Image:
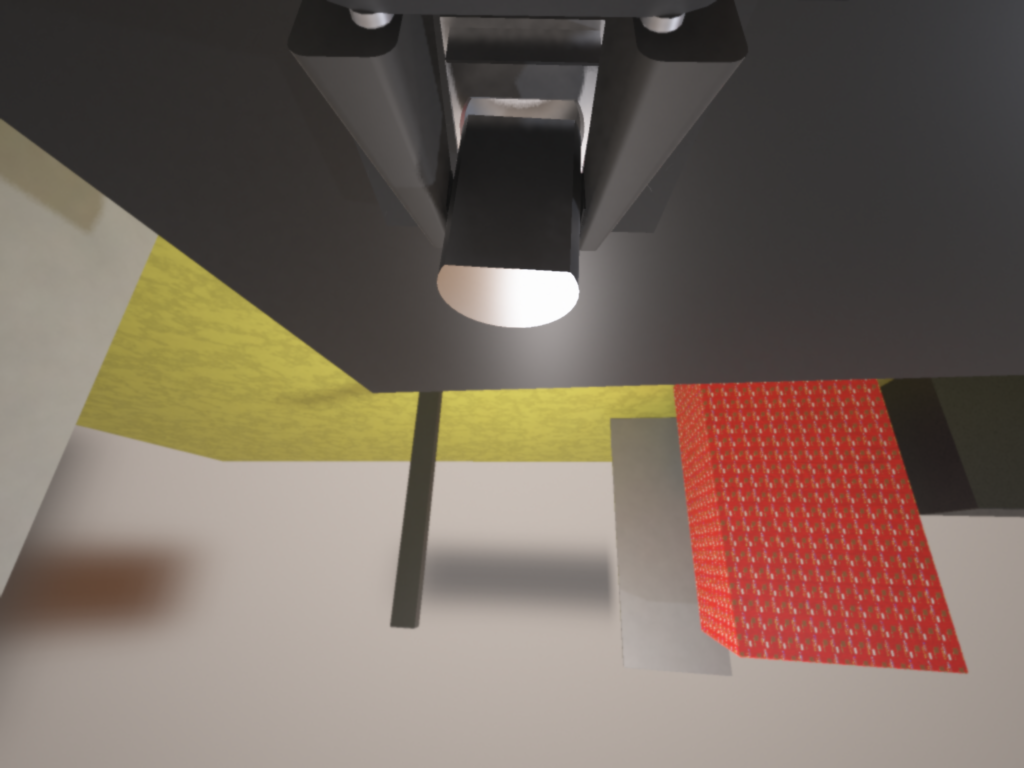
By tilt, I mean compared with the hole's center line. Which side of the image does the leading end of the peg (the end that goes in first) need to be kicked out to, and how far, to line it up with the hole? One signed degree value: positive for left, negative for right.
2°
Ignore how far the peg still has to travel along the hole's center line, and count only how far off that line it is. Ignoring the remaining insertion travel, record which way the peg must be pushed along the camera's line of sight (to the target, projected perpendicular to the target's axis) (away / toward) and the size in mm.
Away, 1.8 mm
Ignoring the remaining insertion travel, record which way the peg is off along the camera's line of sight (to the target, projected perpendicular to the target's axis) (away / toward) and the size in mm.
Toward, 1.8 mm
